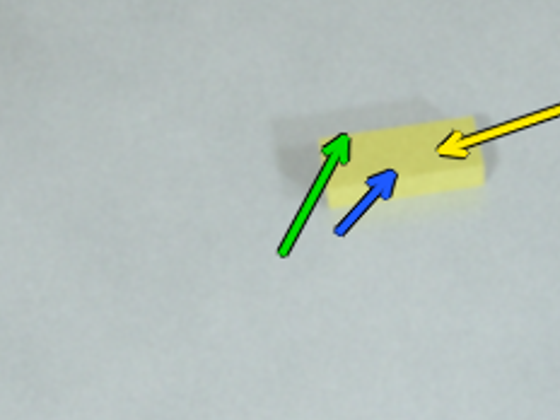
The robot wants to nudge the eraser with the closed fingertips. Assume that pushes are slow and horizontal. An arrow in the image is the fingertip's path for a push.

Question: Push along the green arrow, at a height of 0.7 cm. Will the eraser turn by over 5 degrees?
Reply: Yes.
